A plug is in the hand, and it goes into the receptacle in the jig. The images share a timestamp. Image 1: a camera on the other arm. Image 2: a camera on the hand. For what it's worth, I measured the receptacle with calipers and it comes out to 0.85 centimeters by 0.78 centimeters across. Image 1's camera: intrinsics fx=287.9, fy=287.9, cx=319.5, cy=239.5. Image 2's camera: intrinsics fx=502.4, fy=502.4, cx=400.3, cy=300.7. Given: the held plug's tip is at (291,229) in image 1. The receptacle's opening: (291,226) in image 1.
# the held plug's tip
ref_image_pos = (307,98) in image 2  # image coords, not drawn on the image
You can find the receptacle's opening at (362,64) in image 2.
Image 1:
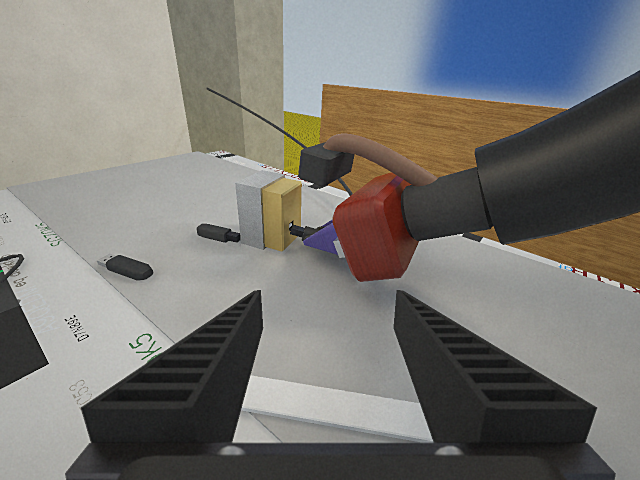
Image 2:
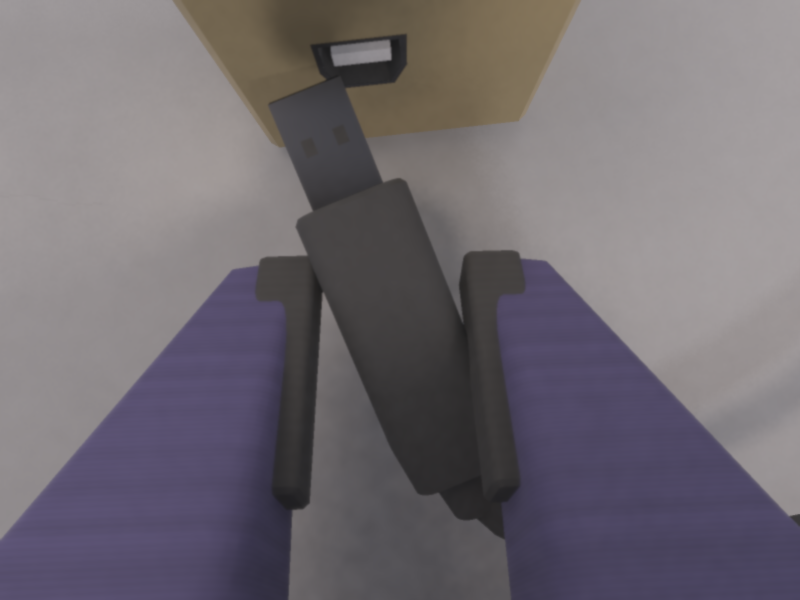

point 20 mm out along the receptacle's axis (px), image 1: (309,230)
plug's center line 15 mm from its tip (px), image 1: (306,233)
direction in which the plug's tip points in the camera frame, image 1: [-0.96, -0.28, -0.04]
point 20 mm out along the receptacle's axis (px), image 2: (380,242)
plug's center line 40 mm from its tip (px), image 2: (442,424)
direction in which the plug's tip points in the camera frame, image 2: [-0.38, -0.92, -0.11]
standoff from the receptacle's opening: 3 mm
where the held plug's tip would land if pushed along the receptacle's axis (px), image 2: (305,70)
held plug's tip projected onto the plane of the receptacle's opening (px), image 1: (288,228)
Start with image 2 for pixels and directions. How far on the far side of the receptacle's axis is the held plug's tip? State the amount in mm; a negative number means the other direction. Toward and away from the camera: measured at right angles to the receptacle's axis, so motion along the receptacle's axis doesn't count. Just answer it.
1
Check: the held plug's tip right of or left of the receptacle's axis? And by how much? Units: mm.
left, 6 mm
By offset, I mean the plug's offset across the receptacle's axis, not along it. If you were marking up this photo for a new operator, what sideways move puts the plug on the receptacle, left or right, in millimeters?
Right, 6 mm
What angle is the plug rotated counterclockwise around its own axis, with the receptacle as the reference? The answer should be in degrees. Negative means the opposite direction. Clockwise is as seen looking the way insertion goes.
-2
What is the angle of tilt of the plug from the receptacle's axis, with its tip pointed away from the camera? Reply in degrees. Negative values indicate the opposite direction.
-10
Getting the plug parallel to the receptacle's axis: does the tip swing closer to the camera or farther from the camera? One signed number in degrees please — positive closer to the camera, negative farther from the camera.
-10
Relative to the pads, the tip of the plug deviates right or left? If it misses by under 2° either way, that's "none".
left
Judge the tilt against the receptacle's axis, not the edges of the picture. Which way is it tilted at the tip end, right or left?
left
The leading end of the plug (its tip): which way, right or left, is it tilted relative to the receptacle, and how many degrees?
Left, 17°
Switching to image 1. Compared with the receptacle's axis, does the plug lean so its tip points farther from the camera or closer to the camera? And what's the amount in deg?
closer, 20°
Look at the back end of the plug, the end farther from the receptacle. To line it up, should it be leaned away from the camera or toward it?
Toward it
